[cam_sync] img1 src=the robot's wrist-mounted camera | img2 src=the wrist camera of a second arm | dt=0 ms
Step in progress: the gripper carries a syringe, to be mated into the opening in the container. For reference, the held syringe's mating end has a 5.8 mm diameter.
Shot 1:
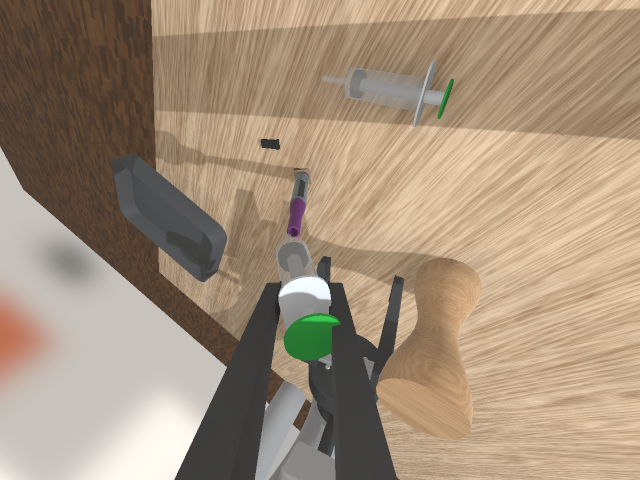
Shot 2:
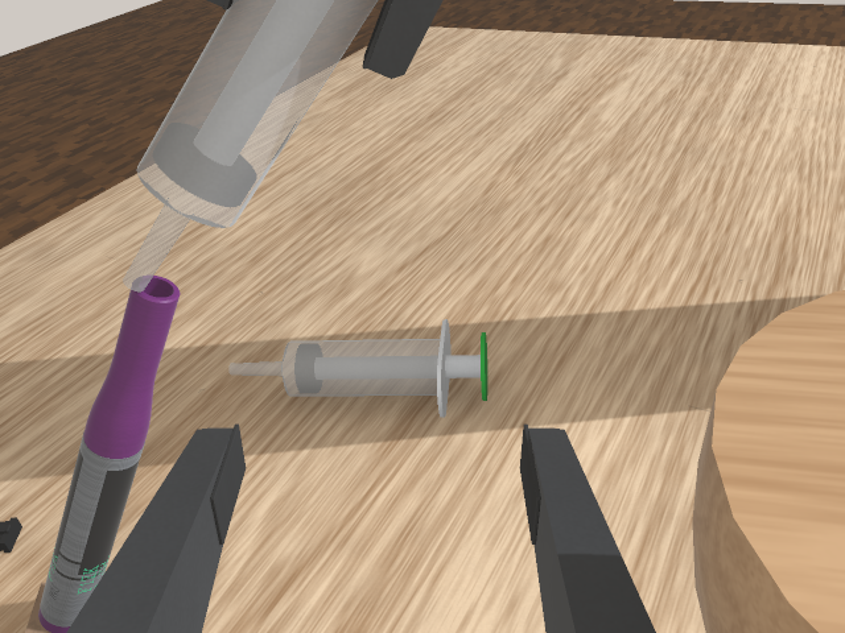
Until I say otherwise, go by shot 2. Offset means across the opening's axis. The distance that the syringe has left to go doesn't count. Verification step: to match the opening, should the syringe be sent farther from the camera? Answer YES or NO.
YES

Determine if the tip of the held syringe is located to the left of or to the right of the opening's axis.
left

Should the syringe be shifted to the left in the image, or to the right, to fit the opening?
It should be shifted to the right.

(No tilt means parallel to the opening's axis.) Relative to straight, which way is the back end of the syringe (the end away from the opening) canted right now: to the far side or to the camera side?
Far side

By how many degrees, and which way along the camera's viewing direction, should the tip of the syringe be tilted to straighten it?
3.6° away from the camera

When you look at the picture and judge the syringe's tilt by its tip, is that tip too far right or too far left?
The tip is too far left.

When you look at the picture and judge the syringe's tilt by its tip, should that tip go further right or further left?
The tip should go further right.

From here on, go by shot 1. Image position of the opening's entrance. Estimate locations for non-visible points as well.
x=293, y=232

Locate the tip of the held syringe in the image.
x=287, y=236

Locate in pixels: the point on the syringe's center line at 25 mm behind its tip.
x=292, y=252

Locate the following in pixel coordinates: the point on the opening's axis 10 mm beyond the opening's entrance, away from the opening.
x=292, y=239

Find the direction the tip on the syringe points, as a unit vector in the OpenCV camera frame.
[-0.22, -0.45, 0.87]

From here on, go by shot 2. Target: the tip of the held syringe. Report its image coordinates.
x=133, y=284

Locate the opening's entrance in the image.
x=156, y=287

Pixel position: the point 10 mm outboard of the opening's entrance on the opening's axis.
x=167, y=249

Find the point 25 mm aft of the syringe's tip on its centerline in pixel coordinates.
x=190, y=190

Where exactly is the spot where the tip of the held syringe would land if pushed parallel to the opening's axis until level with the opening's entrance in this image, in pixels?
x=132, y=287

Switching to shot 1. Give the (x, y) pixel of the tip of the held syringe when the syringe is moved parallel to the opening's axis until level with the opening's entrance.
x=287, y=235

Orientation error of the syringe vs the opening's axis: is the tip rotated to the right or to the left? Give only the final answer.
left

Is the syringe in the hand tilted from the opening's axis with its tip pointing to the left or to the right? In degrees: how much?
11.3 degrees left

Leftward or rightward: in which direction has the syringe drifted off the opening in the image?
Leftward

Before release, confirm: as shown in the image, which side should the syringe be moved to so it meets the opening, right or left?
Right
